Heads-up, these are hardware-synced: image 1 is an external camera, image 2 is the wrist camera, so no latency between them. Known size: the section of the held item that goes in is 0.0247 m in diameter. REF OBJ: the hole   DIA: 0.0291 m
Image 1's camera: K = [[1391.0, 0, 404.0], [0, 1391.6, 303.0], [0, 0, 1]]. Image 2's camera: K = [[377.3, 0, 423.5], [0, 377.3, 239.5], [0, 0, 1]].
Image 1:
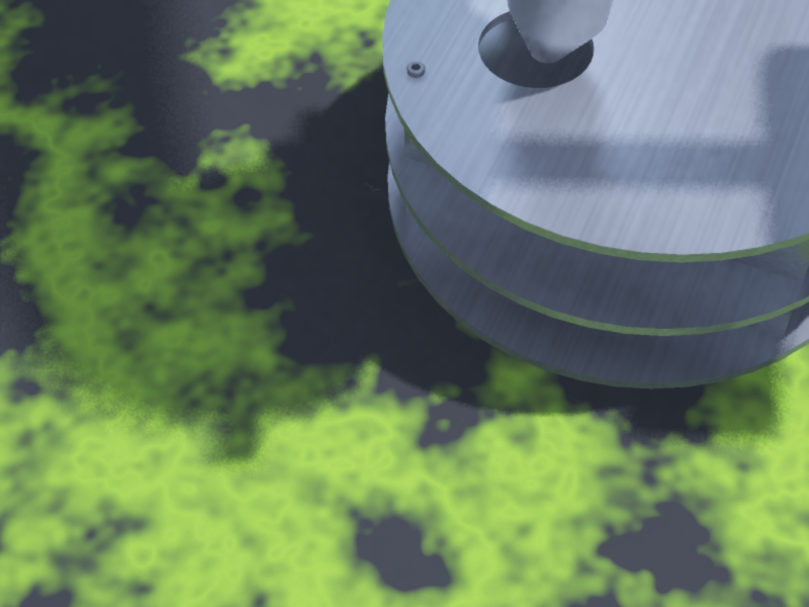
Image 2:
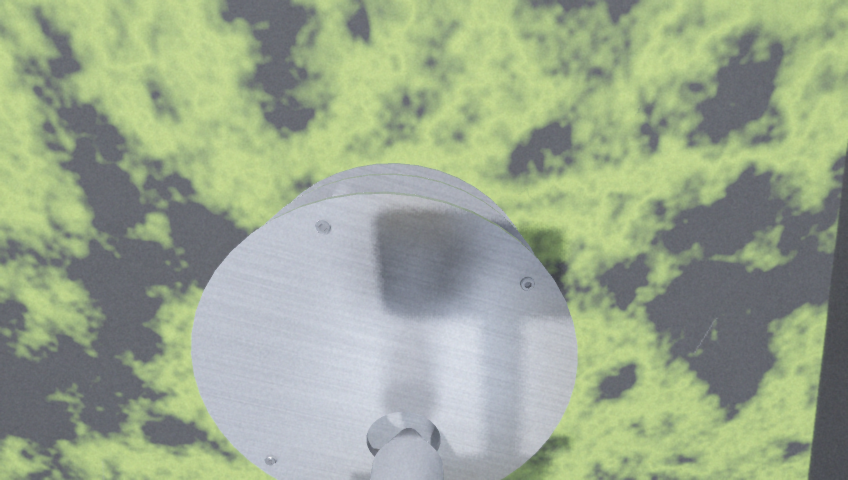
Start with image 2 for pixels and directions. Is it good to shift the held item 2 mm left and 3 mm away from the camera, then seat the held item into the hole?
Not yet. Swing the held item's tail end 8° away from the camera, pivoting on its tip. Then make that move, and push it straight in.
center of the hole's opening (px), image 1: (536, 46)
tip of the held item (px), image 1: (545, 51)
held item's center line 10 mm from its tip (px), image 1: (553, 21)
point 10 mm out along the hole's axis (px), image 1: (538, 16)
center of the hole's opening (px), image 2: (403, 440)
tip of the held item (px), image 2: (408, 437)
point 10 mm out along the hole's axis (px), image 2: (402, 463)
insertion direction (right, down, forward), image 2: [-0.01, -0.36, 0.93]
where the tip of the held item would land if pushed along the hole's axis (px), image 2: (409, 435)
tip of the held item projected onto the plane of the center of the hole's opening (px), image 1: (545, 53)
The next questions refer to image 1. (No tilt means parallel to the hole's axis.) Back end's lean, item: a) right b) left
a
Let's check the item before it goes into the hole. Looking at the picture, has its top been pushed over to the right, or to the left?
Right
